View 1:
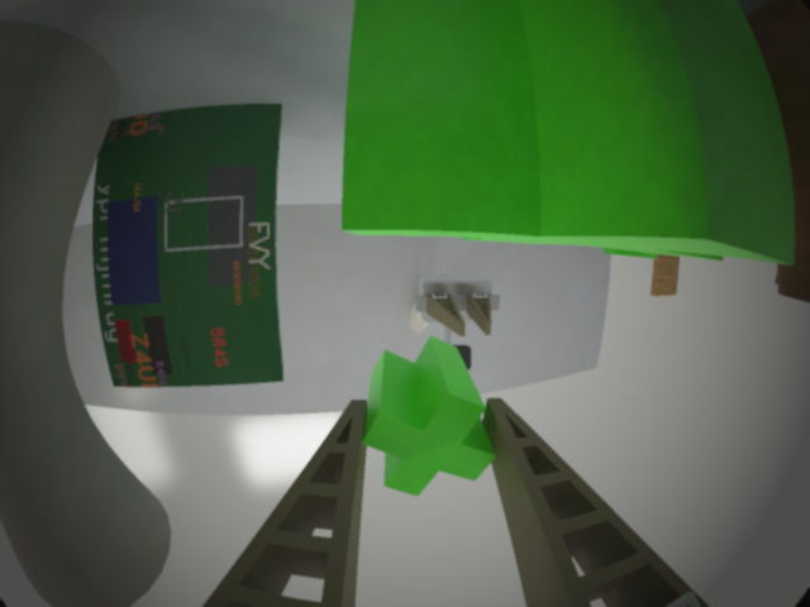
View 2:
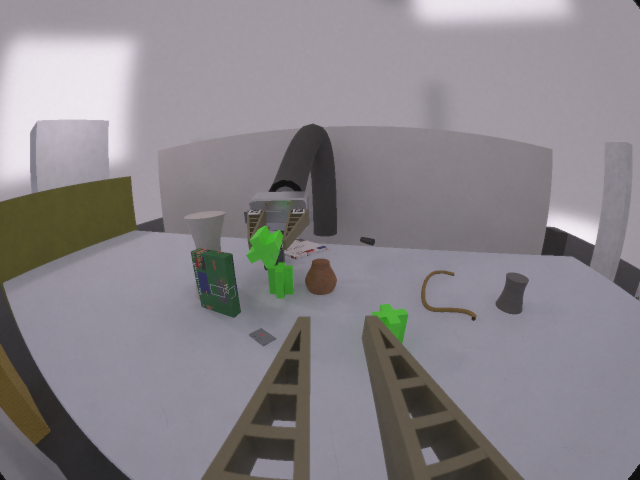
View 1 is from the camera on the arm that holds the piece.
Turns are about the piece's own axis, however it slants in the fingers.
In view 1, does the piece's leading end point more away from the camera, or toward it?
Away
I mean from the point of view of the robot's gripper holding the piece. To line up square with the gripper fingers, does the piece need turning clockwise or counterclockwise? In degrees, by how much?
Counterclockwise, 26°
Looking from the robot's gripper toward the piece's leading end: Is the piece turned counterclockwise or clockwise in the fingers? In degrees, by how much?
Clockwise, 26°
